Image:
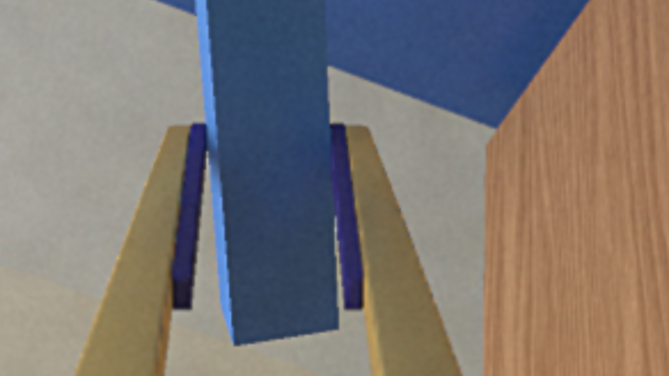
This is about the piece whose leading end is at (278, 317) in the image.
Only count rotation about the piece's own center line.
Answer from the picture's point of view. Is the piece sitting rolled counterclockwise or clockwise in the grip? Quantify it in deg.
11° counterclockwise
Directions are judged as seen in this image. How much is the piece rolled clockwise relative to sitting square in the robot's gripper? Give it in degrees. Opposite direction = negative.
-11
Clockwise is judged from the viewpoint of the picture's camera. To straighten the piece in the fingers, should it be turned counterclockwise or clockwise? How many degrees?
11° clockwise
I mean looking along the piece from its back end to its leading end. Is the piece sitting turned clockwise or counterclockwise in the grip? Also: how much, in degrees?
11° counterclockwise
